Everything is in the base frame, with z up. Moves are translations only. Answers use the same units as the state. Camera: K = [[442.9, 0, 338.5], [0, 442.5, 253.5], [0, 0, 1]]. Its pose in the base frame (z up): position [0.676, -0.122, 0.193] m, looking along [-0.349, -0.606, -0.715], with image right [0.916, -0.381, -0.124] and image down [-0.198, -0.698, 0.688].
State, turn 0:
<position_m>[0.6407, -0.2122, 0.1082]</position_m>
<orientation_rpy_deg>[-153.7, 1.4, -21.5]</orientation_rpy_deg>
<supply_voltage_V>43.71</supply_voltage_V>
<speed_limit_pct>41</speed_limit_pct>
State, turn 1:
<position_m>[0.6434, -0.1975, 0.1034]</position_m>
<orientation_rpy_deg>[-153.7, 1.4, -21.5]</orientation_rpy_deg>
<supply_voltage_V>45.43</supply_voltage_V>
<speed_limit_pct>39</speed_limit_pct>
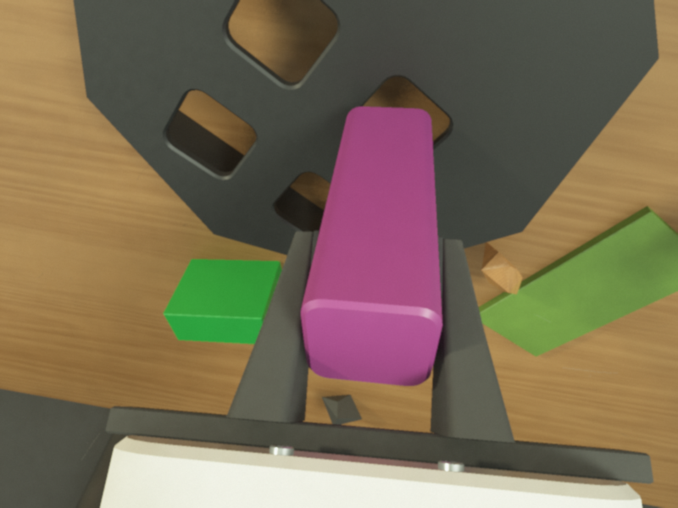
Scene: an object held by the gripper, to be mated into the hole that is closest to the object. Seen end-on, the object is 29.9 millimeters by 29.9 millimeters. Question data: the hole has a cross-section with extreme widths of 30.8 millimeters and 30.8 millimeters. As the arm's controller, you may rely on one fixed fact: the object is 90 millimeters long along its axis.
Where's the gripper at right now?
[0.6434, -0.1975, 0.1034]

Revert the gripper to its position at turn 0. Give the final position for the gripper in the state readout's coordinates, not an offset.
[0.6407, -0.2122, 0.1082]
